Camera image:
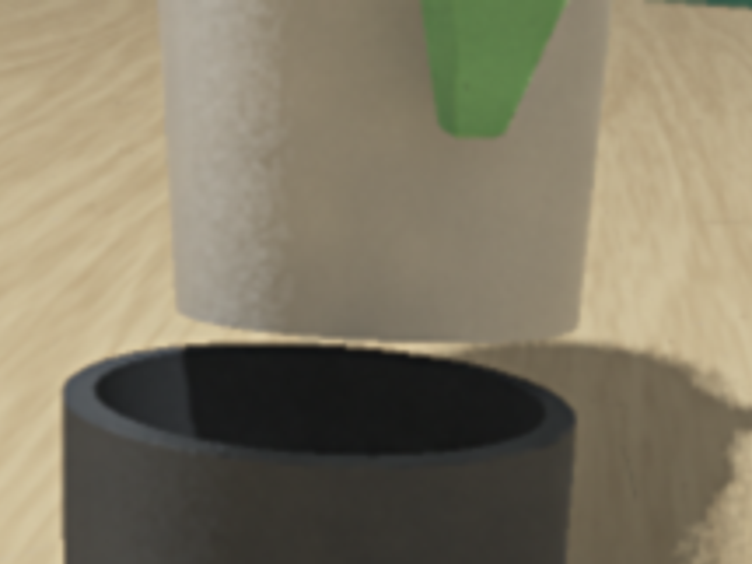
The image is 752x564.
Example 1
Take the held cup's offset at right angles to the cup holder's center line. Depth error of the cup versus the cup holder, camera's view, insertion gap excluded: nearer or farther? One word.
farther
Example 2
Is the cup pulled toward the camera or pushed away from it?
pushed
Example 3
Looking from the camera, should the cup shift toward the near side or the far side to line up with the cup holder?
Near side
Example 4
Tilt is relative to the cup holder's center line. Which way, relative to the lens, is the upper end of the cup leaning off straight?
Away from the lens
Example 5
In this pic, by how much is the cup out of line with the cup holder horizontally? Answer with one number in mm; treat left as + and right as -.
-6.0 mm
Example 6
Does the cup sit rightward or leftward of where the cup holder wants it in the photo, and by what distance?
Rightward, 6.0 mm
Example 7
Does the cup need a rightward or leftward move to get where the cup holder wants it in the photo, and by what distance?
Leftward, 6.0 mm
